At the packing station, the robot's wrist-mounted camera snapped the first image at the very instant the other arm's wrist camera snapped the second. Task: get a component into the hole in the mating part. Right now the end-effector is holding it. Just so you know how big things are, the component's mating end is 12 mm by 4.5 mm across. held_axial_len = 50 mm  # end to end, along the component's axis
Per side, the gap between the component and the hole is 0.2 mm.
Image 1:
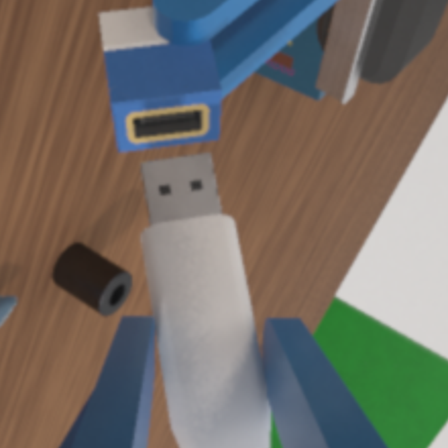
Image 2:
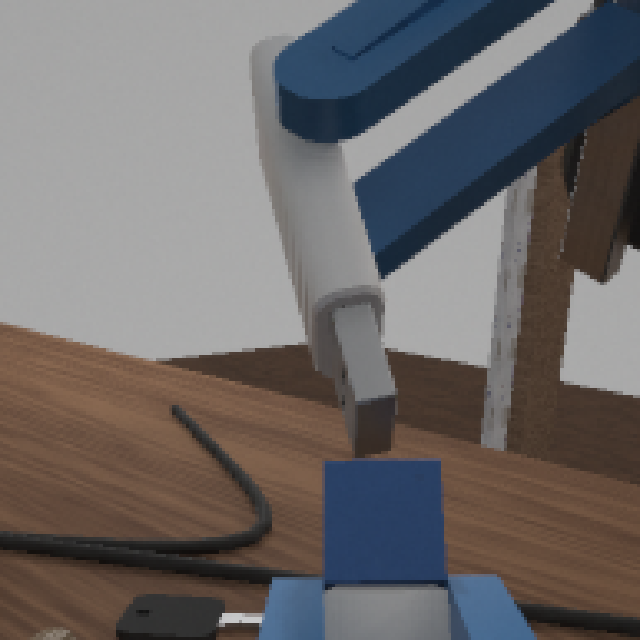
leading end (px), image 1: (175, 163)
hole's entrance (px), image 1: (167, 124)
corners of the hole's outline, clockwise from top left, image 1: (132, 117), (202, 109), (202, 130), (134, 138)
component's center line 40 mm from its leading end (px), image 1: (216, 392)
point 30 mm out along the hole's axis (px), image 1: (193, 267)
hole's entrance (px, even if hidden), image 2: (377, 502)
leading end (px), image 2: (375, 429)
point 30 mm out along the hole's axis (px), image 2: (370, 272)
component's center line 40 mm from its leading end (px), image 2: (296, 147)
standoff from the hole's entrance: 9.0 mm
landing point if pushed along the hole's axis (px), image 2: (377, 502)
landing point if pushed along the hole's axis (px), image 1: (168, 124)
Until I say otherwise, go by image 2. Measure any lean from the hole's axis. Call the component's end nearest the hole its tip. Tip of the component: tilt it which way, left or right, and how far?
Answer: 12° to the left
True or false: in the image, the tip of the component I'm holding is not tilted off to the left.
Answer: True
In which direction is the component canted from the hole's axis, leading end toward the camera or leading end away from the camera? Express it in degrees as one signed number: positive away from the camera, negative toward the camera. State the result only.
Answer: 2
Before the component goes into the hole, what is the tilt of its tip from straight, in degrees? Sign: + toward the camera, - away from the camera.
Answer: -2°
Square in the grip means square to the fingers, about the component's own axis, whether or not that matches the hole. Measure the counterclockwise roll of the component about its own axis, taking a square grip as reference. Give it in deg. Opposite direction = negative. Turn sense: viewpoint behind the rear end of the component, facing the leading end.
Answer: -1
